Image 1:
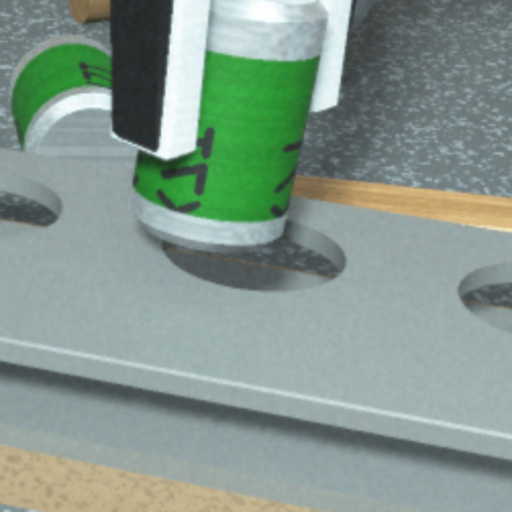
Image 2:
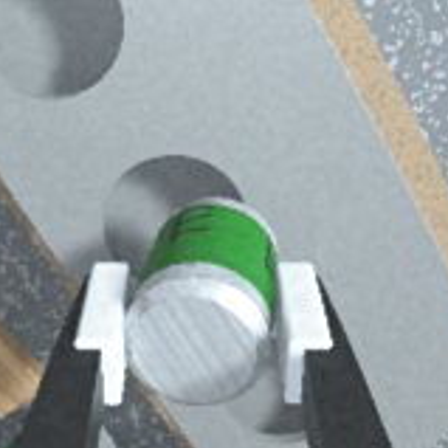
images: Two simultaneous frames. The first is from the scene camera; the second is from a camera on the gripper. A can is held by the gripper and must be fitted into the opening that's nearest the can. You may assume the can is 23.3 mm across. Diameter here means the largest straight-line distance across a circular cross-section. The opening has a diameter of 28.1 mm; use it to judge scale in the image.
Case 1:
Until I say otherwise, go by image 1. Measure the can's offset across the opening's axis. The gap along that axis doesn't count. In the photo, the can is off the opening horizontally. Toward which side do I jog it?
The right side
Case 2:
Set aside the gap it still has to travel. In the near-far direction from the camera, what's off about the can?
It's too near the camera.
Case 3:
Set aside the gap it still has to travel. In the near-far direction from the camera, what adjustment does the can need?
Move it farther from the camera.
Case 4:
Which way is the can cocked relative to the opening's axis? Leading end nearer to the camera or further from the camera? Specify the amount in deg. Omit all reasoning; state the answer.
5° nearer
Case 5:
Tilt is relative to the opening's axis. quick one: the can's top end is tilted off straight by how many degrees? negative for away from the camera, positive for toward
-5°
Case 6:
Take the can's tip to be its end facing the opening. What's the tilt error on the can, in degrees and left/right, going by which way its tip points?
4° left
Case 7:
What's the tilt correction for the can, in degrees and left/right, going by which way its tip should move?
4° right
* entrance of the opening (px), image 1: (253, 250)
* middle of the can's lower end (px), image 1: (203, 229)
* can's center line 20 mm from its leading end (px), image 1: (228, 99)
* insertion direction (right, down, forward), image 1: [-0.05, 0.84, 0.53]
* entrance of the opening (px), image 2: (174, 224)
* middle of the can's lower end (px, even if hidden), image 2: (216, 250)
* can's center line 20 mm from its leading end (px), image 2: (205, 301)
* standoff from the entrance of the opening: 4 mm
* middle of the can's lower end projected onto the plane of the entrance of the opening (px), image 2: (216, 240)
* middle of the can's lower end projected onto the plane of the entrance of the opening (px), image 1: (200, 256)
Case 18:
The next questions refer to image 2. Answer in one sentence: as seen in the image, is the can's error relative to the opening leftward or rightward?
Its error is rightward.
